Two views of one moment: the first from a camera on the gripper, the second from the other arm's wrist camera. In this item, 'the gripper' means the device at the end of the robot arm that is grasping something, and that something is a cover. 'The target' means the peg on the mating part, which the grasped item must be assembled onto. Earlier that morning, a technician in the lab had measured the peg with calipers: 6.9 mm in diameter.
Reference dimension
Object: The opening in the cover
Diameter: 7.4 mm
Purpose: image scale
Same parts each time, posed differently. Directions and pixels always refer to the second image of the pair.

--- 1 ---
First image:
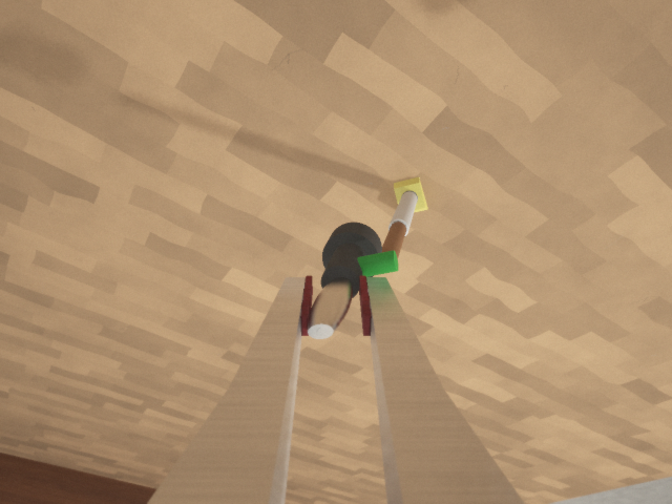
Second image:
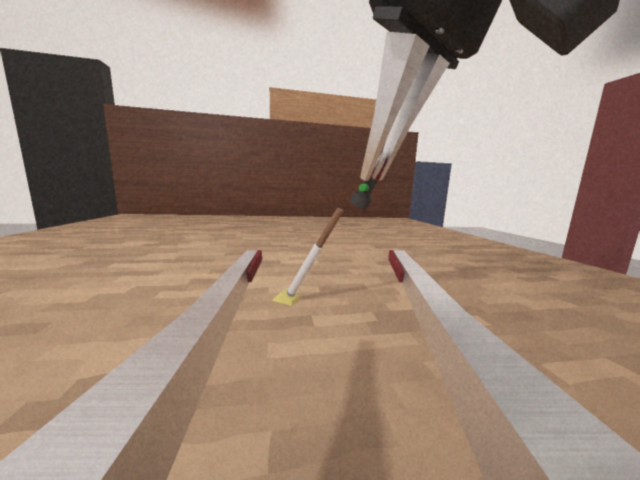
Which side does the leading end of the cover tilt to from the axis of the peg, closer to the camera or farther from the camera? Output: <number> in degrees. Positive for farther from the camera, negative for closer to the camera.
-1

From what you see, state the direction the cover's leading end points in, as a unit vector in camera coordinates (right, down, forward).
[-0.41, 0.84, 0.36]

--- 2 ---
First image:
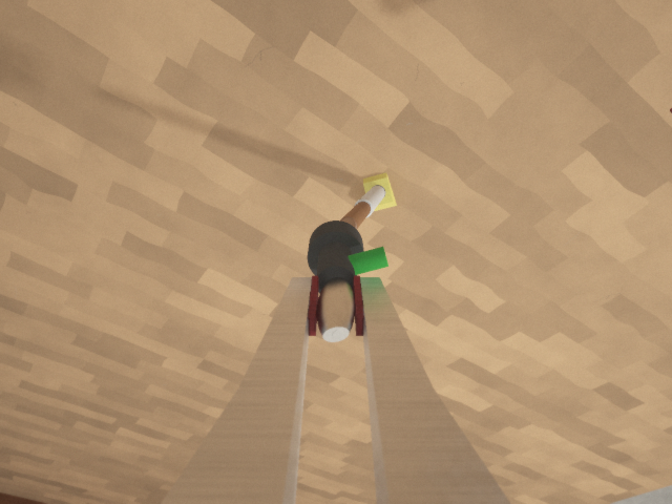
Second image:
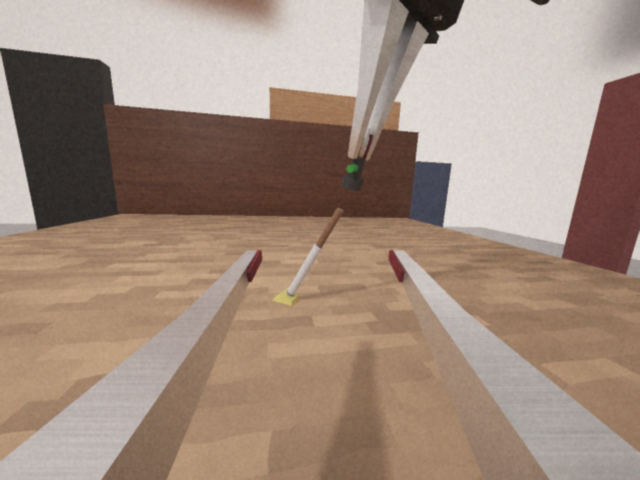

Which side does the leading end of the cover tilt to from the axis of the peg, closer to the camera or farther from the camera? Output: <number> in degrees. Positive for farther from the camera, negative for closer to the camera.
+4

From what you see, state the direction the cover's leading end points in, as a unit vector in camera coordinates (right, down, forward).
[-0.23, 0.88, 0.42]

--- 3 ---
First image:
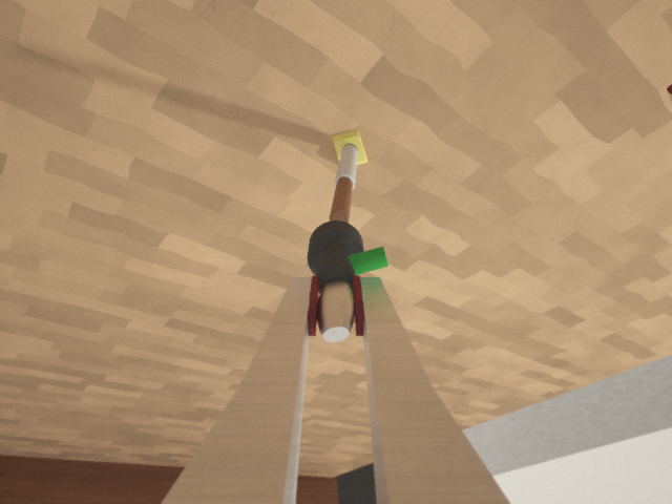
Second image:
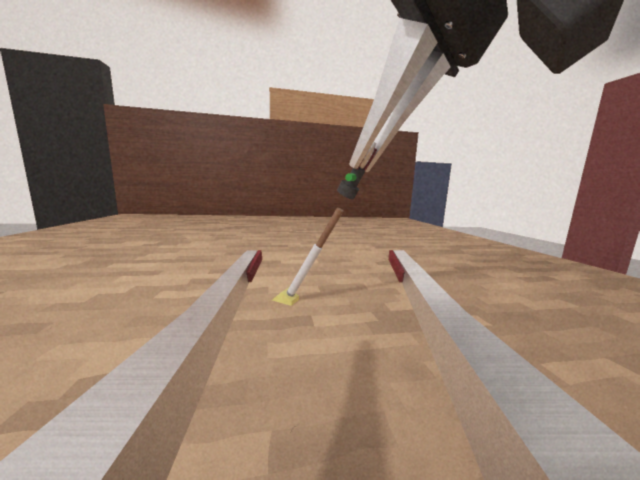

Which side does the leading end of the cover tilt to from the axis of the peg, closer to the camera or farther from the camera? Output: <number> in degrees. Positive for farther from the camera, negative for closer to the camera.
+3

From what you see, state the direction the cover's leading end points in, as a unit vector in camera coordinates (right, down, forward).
[-0.44, 0.79, 0.43]

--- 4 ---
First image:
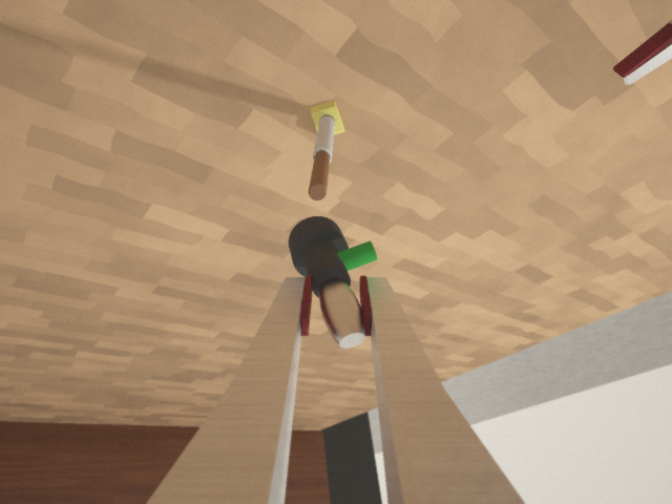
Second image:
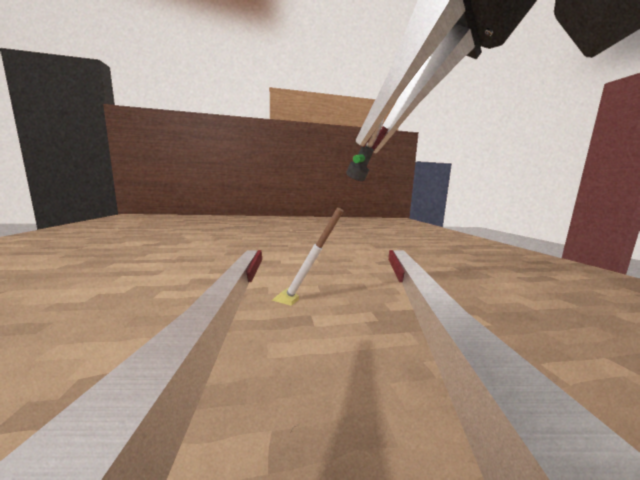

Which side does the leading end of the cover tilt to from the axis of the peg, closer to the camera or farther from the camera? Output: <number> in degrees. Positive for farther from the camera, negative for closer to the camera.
+11

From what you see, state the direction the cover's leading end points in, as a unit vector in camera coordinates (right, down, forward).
[-0.33, 0.77, 0.54]

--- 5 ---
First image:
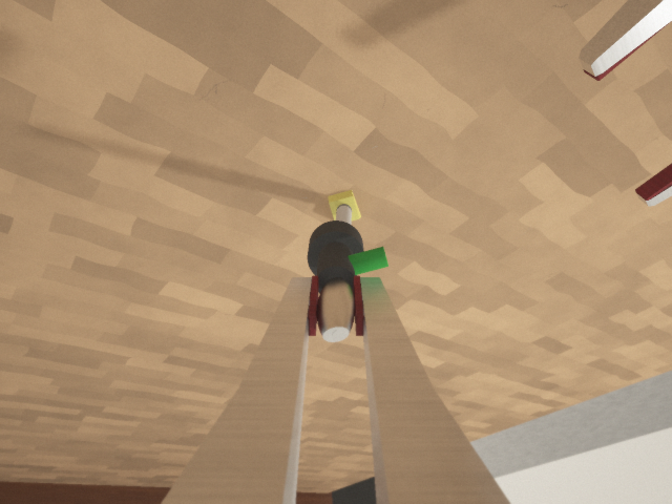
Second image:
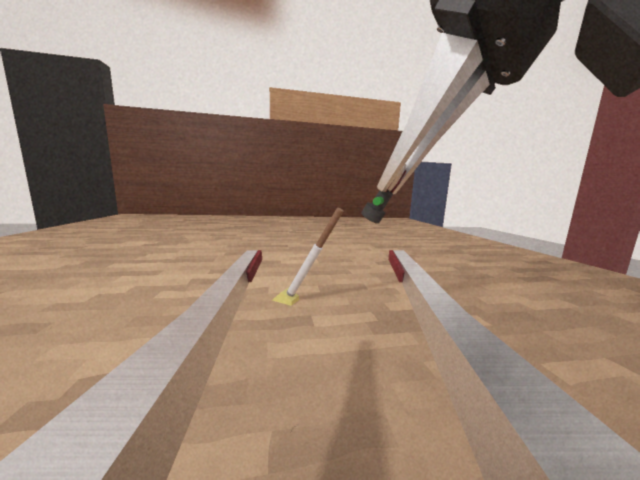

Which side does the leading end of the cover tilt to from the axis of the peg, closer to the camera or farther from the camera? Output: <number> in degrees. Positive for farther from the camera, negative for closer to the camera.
+2

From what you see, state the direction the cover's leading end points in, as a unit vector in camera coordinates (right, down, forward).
[-0.45, 0.80, 0.41]
